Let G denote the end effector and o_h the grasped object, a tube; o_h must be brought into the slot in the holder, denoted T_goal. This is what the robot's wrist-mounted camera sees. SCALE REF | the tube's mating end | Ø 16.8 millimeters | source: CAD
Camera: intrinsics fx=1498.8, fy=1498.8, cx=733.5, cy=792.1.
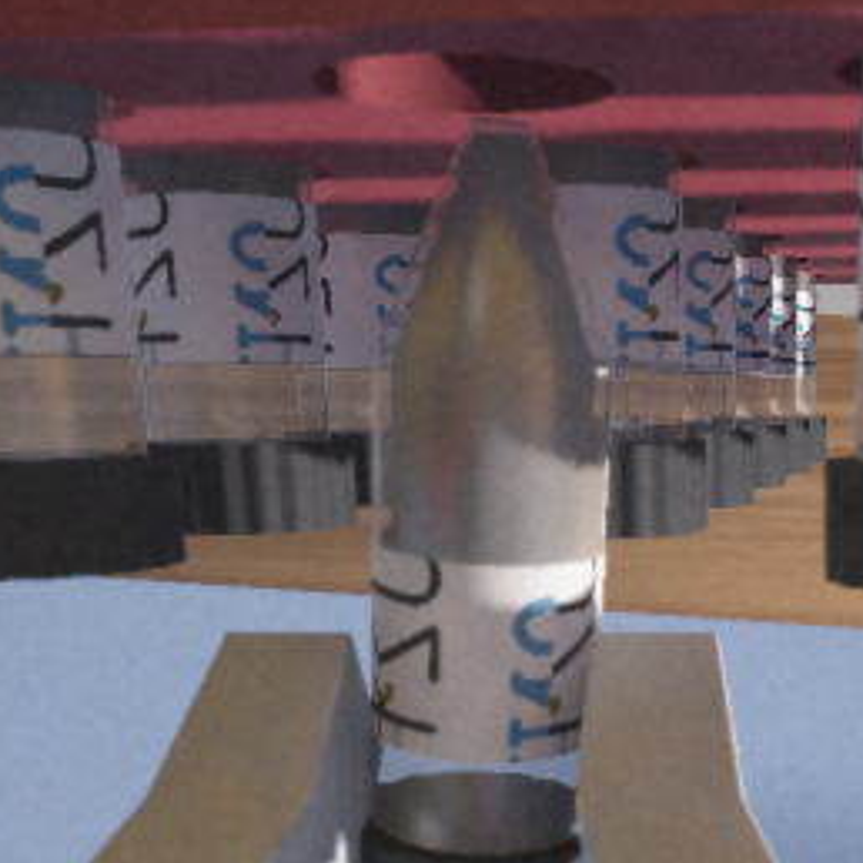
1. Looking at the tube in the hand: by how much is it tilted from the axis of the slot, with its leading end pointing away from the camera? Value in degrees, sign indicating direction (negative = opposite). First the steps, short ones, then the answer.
If it were straight, the tube would be seen about 81° from end-on
It's seen about 86° from end-on
Its back end leans 86 - 81 = 5° further from the camera, so its leading end points nearer to the camera
So: -5
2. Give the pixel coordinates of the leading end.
(502, 121)
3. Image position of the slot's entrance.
(465, 86)
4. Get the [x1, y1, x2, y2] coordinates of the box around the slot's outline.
[310, 53, 616, 113]
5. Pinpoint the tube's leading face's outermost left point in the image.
(470, 118)
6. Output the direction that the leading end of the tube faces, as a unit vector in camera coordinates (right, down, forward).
[0.08, -0.94, -0.33]
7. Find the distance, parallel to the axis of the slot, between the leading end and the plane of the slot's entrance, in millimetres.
2.2 mm
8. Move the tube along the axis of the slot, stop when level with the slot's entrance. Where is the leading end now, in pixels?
(500, 85)
